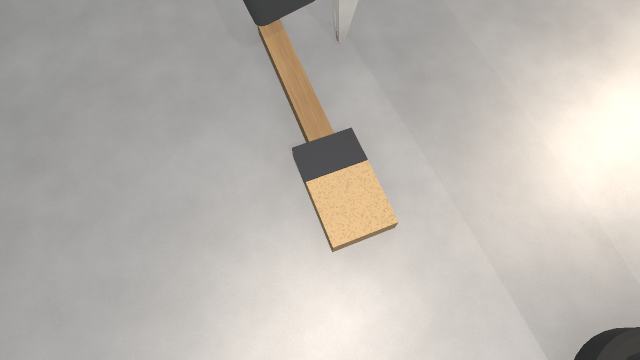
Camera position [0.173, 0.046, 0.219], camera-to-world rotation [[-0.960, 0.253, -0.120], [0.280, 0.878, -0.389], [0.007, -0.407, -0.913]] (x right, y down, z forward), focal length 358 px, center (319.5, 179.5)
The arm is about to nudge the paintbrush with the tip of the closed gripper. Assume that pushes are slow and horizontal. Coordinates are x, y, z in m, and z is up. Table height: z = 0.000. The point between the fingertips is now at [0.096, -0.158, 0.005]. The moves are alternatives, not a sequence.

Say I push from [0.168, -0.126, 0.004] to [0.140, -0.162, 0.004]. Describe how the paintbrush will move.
It slides, and turns clockwise by about 10° (seen from above).

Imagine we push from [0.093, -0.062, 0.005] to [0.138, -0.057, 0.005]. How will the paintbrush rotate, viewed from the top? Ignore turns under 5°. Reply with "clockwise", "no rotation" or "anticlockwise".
clockwise

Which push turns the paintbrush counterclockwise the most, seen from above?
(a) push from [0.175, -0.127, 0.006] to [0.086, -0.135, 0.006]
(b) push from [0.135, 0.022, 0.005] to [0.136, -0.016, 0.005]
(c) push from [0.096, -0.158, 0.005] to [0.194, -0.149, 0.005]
(c)

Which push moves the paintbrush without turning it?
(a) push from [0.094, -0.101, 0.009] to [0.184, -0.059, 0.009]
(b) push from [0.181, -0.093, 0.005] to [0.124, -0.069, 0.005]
(b)

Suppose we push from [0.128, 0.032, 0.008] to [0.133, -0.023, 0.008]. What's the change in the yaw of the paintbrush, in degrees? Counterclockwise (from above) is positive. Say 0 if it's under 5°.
0

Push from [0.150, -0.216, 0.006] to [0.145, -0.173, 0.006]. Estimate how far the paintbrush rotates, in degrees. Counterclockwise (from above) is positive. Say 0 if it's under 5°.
0
